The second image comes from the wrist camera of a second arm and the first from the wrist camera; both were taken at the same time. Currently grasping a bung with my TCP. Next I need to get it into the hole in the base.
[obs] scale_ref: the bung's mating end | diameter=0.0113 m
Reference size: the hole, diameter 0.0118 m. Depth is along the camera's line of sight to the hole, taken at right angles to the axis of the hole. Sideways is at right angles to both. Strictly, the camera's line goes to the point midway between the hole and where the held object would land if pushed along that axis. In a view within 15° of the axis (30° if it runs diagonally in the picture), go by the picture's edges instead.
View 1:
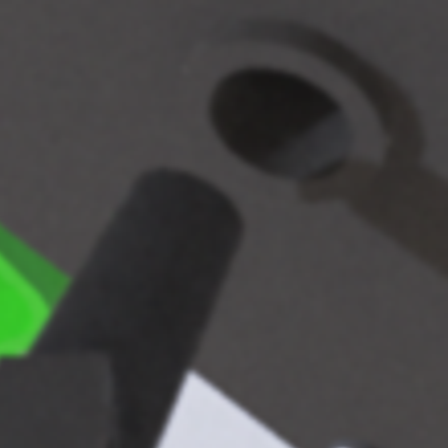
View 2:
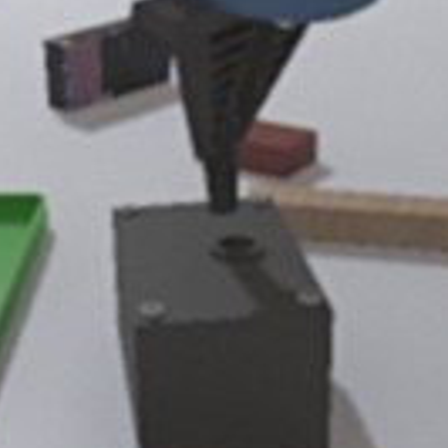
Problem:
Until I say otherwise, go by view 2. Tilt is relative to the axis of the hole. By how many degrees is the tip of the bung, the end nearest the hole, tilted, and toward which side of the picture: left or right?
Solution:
4° to the right

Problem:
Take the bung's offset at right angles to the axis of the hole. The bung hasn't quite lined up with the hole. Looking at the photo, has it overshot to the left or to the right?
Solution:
It has overshot to the left.

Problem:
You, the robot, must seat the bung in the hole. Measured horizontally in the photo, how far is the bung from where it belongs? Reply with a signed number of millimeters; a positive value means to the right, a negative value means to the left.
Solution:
-3.8 mm

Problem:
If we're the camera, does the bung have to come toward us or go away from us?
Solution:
toward us

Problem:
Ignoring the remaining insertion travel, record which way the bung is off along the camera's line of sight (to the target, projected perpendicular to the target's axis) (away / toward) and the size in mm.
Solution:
Away, 2.3 mm

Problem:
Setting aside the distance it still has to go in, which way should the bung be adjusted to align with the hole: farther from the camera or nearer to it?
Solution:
Nearer
